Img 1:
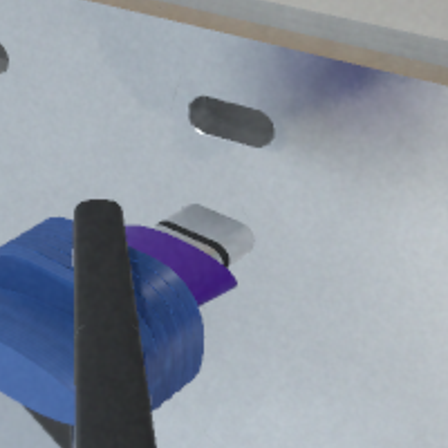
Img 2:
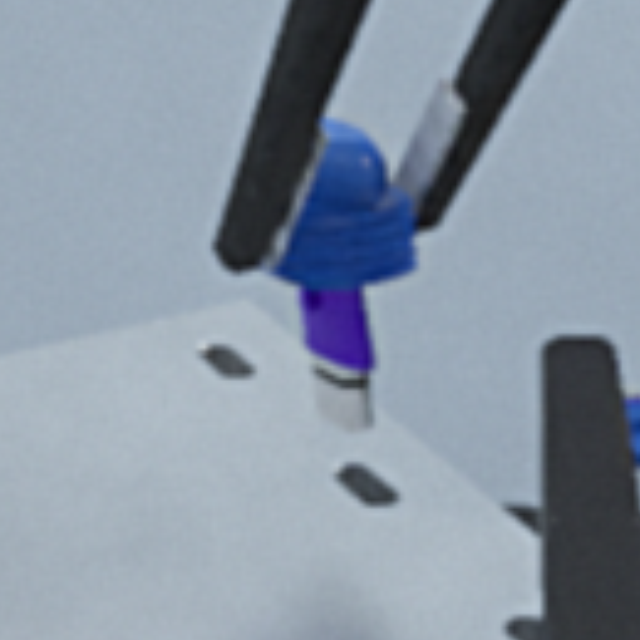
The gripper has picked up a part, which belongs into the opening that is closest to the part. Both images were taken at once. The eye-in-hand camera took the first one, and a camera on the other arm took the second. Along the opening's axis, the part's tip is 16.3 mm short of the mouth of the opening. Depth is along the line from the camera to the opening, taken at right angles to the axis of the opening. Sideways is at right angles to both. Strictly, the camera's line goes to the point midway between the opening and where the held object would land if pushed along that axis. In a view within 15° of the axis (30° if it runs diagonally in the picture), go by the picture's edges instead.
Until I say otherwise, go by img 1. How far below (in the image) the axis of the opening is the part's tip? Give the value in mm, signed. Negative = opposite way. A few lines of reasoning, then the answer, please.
Tip at [219, 226], opening at [230, 122]
Gap along the axis ≈ 16.3 mm
Pushed straight in, it lands at [268, 178]
Its miss has a component of 66.8 px toward the bottom of the picture
Scale that way ≈ 6.79 px/mm
Offset = 66.8 / 6.79 = 9.8 mm
=> 9.8
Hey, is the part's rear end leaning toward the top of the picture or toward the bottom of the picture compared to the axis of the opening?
Up
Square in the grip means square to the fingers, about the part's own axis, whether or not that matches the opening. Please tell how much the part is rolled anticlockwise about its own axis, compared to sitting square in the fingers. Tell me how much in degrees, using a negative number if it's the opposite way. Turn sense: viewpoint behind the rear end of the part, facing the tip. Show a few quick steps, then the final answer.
Across its tip, its midline runs from [186, 212] to [254, 241]
Square in the fingers, that would run from [186, 212] to [254, 241]
So it's rolled about 0°
=> 0
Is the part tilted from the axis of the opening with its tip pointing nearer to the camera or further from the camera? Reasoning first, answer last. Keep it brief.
Tip at [219, 226]
30 mm back along its center line: [78, 324]
If it were straight, that would be at [109, 336]
The difference has a component of 17.0 px further from the camera
At about 5.69 px/mm, that's 17.0 / 5.69 = 3.0 mm
Its rear end leans asin(3.0 / 30) = 6° that way, so its tip points nearer to the camera
=> Nearer
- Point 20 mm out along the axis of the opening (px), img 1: [166, 178]
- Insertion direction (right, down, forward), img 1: [0.55, -0.39, 0.74]
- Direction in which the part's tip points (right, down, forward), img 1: [0.67, -0.35, 0.65]
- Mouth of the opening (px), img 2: [366, 485]
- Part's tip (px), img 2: [345, 419]
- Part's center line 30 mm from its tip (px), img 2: [325, 215]
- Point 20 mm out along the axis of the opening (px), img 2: [366, 365]
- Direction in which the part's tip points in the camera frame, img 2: [0.06, 0.94, 0.33]
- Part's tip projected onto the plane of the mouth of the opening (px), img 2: [345, 518]
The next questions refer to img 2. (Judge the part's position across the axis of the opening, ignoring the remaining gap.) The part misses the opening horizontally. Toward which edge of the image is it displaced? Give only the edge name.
left
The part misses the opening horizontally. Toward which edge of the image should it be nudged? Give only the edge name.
right
